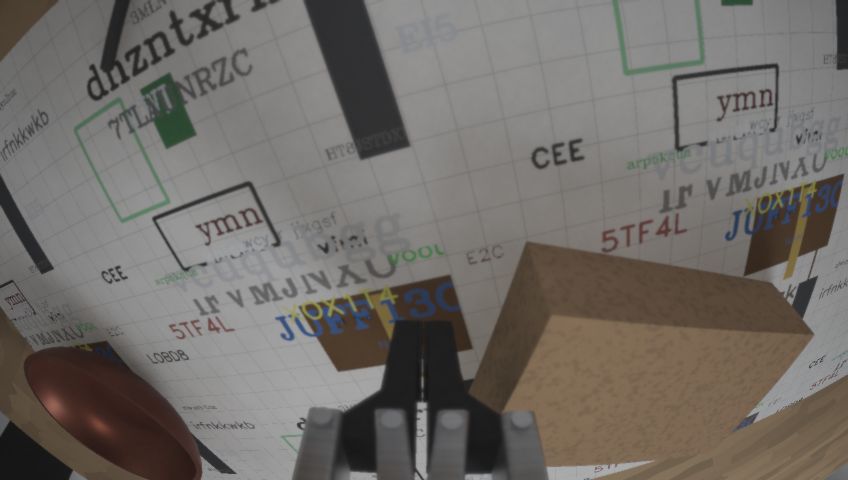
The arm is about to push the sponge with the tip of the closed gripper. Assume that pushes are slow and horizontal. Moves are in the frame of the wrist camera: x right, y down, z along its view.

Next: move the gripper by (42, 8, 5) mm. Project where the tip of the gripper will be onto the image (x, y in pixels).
(556, 360)

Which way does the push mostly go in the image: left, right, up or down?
right

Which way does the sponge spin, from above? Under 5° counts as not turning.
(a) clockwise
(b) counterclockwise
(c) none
c
